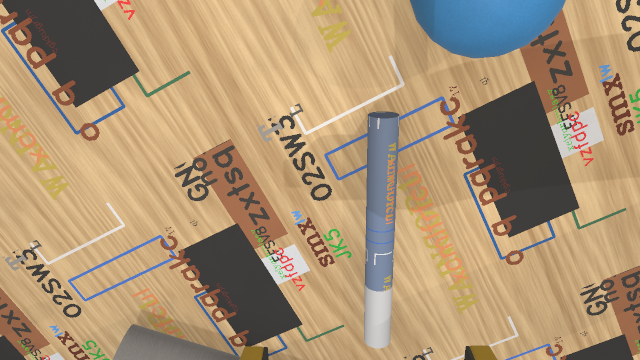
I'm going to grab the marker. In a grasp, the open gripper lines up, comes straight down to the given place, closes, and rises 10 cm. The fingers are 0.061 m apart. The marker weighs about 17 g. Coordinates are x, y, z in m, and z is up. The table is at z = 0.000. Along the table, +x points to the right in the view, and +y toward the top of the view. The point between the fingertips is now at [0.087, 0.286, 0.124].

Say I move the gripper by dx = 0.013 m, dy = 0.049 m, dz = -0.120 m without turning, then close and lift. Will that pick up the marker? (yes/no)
yes
